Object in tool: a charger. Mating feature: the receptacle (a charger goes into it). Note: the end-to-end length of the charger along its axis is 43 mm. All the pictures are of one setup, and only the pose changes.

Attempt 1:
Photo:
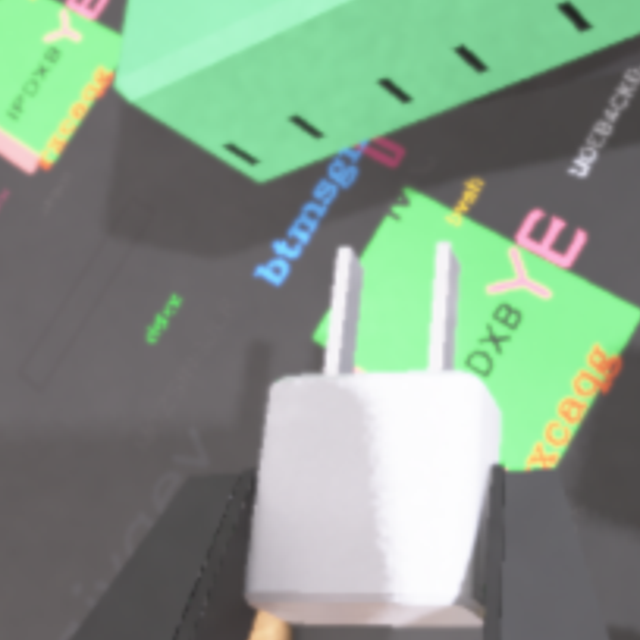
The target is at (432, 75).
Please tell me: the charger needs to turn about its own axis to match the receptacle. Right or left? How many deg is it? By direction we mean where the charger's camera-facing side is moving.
20.7° left

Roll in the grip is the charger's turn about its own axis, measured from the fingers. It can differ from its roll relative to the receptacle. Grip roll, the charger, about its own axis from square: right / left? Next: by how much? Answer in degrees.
8.7° left

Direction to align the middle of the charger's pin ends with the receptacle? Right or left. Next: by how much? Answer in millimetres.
4.1 mm right

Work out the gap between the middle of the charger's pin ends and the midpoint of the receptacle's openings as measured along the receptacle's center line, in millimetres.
27.0

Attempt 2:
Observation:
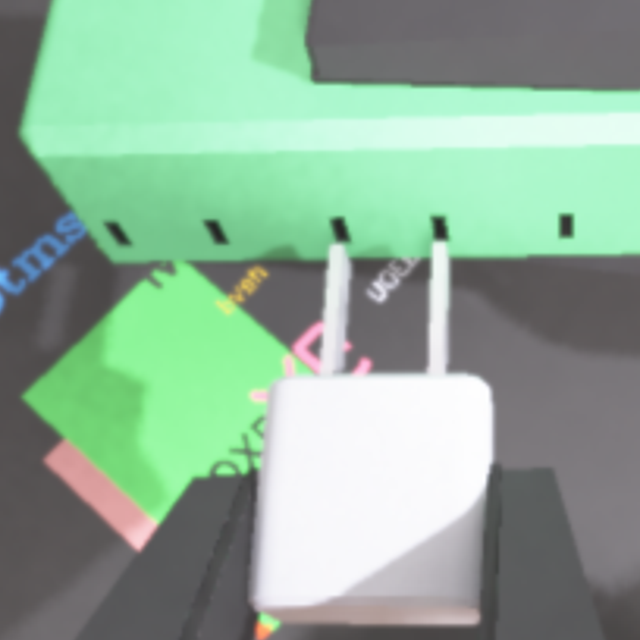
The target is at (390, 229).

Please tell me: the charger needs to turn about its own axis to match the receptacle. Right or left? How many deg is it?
0.4° left

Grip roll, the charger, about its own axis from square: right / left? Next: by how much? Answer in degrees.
0.7° right

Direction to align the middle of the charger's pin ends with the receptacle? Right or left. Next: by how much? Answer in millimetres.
0.2 mm left

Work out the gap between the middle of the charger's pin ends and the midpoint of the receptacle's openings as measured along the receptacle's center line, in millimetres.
3.2

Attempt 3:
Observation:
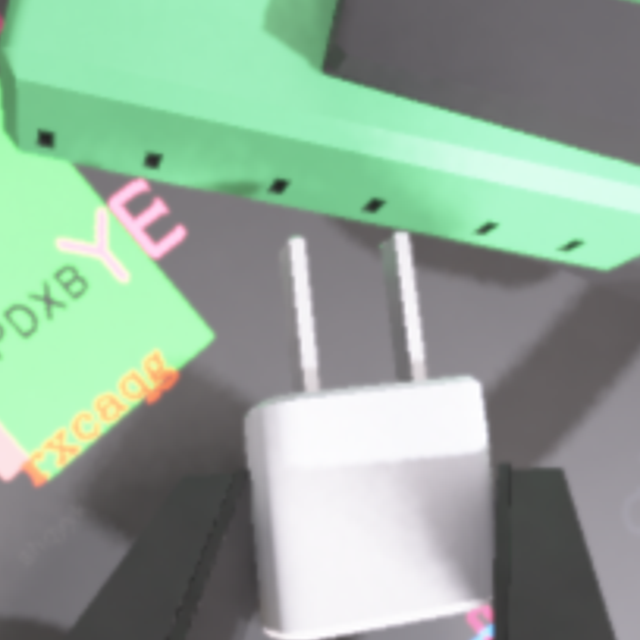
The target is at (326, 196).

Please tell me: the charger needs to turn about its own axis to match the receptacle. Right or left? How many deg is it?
0.9° left

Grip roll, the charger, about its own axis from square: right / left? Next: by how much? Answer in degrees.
24.4° right

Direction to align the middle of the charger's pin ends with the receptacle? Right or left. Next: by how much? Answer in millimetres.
2.8 mm left

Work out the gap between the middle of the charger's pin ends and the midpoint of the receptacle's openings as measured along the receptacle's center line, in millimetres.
8.4
